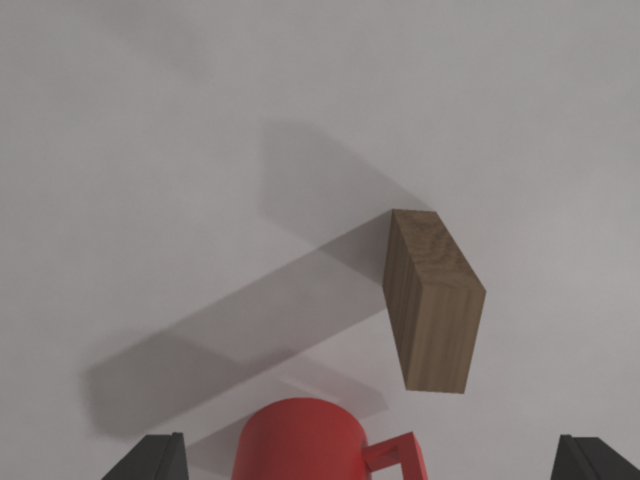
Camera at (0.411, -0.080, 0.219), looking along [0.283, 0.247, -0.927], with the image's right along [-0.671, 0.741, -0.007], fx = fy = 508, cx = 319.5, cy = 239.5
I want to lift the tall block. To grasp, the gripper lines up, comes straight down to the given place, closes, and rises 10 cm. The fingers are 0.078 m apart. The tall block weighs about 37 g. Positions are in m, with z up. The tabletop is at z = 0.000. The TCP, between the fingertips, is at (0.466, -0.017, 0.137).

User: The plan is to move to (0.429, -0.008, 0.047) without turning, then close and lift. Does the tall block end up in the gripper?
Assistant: No.

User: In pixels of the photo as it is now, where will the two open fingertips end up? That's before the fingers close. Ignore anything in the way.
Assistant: (330, 220) and (547, 221)
